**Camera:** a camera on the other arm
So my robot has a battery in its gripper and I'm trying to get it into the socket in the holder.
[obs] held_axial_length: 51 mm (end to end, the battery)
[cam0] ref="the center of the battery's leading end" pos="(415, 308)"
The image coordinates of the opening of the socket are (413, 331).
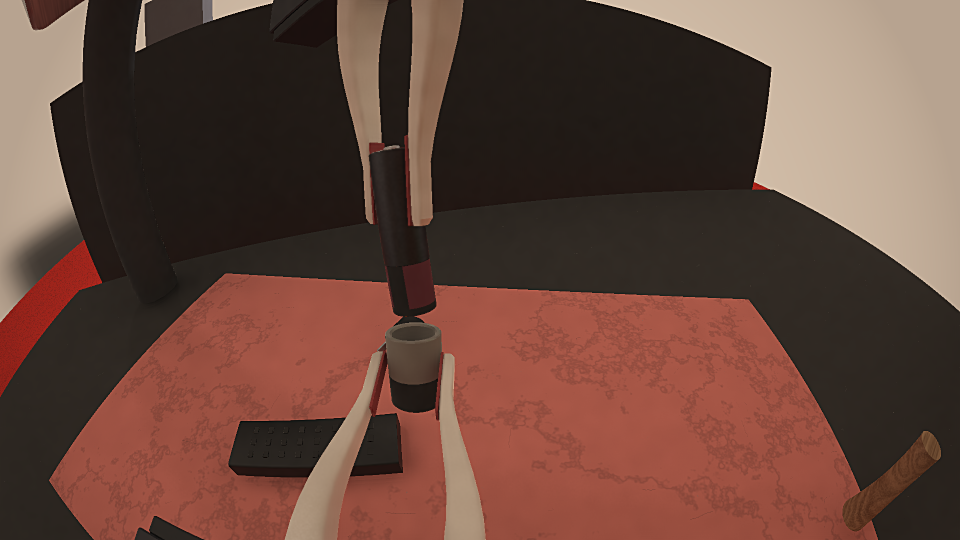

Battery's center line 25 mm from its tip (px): (402, 232)
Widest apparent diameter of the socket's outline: 43 px
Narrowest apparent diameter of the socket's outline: 16 px
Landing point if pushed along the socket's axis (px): (416, 343)
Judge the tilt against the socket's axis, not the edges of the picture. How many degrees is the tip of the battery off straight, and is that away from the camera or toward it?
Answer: 3°, away from the camera
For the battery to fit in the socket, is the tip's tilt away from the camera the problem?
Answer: Yes
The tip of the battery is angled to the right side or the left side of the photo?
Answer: It is angled to the right side.
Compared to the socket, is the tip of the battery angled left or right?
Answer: Right.
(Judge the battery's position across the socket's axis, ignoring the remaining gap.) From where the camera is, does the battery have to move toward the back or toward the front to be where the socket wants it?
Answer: back
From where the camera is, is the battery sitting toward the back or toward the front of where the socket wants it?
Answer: front
